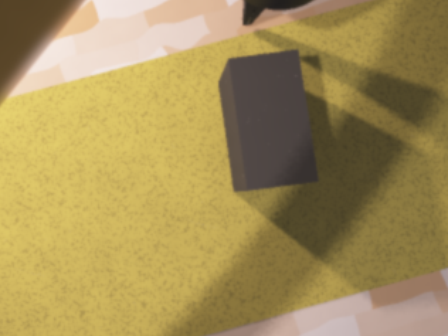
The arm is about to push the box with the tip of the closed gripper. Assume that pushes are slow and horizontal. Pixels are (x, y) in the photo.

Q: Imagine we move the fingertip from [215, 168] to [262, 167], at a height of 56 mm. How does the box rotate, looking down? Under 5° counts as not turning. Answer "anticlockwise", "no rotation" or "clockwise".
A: anticlockwise
